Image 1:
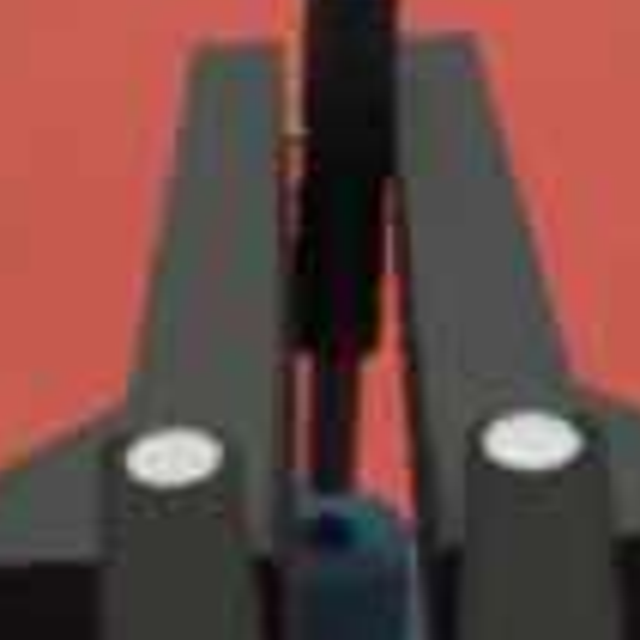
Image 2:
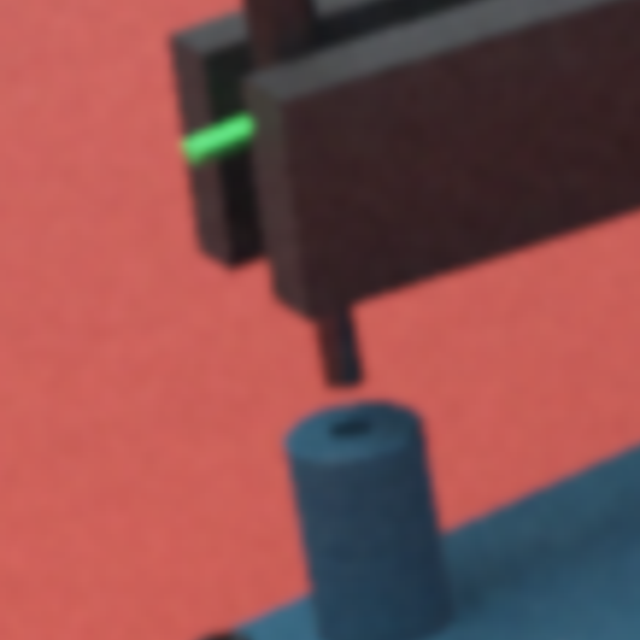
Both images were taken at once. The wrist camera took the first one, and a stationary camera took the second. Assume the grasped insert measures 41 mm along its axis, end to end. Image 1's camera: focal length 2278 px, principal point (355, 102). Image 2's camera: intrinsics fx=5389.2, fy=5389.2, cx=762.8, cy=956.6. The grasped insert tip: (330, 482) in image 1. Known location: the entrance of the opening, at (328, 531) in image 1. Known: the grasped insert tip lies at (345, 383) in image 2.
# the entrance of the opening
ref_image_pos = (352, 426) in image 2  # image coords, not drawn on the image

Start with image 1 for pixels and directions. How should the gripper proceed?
It's lined up and straight, so push it straight in.
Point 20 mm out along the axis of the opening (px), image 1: (338, 300)
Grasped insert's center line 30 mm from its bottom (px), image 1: (346, 117)
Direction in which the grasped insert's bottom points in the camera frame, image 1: [-0.04, 0.91, 0.42]
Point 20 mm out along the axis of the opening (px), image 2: (318, 222)
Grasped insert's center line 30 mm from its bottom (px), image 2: (290, 71)
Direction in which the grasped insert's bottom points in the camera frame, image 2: [0.12, 0.87, 0.48]
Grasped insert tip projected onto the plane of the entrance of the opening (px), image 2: (352, 426)
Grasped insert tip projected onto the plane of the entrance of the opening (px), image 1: (328, 531)
